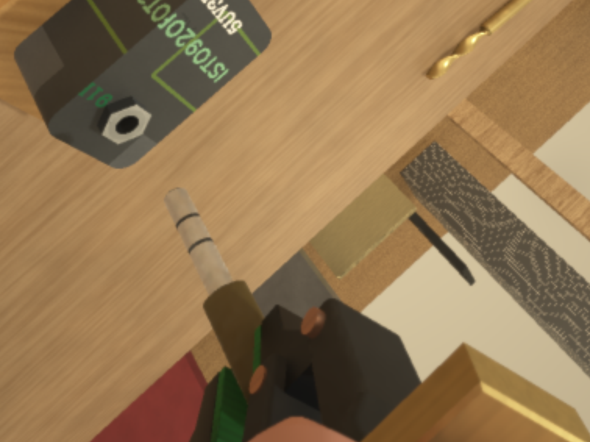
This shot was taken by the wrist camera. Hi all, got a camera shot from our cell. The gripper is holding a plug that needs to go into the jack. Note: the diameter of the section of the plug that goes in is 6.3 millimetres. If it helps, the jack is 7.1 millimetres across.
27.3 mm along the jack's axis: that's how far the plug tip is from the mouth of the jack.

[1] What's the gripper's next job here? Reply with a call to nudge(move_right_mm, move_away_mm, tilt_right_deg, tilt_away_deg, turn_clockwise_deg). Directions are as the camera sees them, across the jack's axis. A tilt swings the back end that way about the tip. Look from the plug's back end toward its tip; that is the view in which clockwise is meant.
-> nudge(-1.1, -1.3, 4, -2, 0)
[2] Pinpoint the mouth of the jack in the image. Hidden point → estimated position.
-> (127, 124)
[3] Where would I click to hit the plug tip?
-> (174, 193)
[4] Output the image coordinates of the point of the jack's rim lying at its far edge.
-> (131, 131)
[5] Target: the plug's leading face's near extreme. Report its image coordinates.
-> (171, 189)
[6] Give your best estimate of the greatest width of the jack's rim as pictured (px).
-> 26 px
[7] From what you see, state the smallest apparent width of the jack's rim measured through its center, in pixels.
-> 16 px
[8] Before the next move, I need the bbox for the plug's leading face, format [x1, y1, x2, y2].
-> [165, 187, 182, 199]
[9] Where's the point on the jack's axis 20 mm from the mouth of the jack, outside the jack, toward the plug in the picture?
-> (156, 173)
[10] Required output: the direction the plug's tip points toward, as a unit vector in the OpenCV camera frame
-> [-0.51, -0.66, 0.55]
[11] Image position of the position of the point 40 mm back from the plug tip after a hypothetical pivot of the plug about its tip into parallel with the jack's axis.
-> (255, 325)
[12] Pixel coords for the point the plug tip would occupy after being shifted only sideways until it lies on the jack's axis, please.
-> (168, 193)
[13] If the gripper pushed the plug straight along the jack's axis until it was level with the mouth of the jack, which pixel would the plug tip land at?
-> (132, 125)
